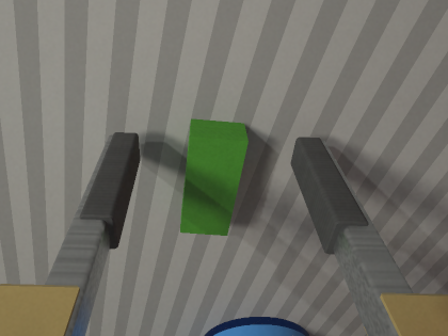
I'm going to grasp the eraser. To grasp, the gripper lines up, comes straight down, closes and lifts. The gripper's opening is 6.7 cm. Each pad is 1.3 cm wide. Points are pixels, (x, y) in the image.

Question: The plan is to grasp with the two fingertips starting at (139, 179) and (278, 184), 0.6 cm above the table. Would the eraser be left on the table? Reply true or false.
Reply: false
